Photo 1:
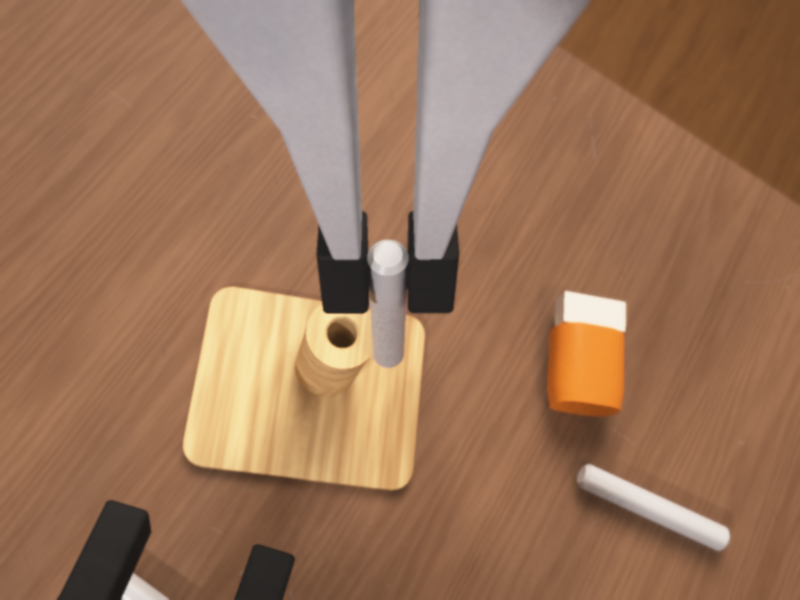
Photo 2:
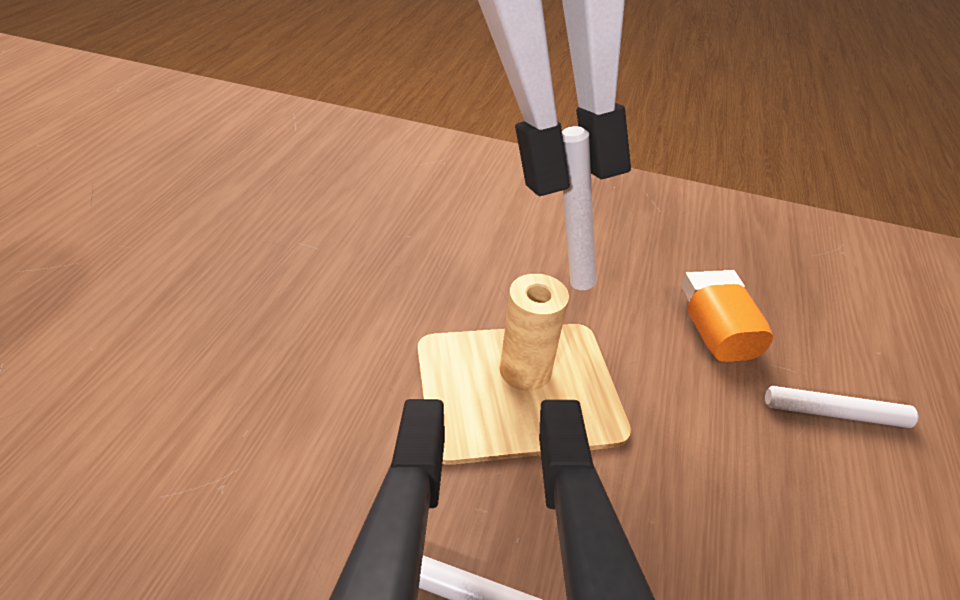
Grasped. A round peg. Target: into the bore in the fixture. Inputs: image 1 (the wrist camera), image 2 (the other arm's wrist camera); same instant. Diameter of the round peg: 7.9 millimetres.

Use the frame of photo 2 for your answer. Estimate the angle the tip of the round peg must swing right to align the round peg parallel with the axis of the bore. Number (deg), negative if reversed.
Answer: -13
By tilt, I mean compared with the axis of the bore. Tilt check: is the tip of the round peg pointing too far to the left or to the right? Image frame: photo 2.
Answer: right
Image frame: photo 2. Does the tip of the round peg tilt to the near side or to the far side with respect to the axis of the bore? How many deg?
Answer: Near side, 1°
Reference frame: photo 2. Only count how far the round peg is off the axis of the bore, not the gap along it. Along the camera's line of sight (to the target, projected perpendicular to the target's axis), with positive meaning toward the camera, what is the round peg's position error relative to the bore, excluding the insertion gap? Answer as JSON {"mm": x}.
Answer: {"mm": 1.6}
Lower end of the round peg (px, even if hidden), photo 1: (388, 355)
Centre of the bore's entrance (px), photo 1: (342, 333)
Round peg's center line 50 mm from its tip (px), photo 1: (387, 255)
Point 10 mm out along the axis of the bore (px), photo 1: (347, 321)
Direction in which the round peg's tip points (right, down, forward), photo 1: [0.00, 0.45, 0.89]
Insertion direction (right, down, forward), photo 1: [-0.20, 0.32, 0.92]
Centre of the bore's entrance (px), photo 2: (539, 293)
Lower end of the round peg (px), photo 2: (583, 284)
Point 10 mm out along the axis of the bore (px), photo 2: (543, 269)
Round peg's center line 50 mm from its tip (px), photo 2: (573, 133)
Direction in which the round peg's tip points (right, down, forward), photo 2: [0.16, 0.76, 0.63]
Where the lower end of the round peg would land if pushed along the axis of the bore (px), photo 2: (578, 304)
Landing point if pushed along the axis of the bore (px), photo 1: (382, 363)
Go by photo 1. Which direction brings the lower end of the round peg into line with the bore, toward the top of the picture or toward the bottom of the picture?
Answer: Up
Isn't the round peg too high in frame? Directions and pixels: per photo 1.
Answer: No
